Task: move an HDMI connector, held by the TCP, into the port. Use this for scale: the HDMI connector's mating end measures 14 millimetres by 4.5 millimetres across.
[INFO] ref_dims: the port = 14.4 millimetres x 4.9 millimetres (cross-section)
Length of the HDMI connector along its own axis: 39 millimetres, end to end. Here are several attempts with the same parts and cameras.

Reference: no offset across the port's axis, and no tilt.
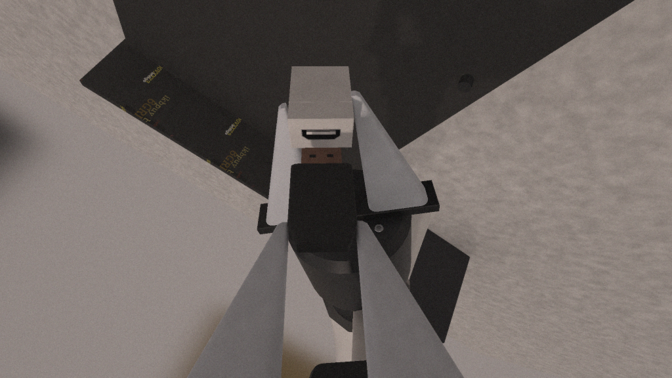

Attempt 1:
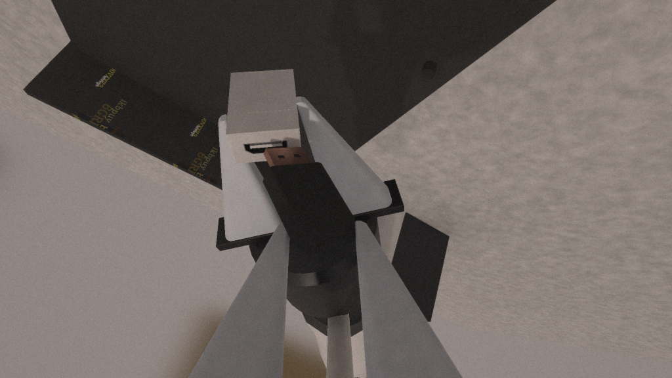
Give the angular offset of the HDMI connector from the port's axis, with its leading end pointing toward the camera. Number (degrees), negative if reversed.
4
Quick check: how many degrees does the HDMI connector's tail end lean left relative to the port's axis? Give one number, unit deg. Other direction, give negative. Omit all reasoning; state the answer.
-20
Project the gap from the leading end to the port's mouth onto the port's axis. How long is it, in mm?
2.6 mm
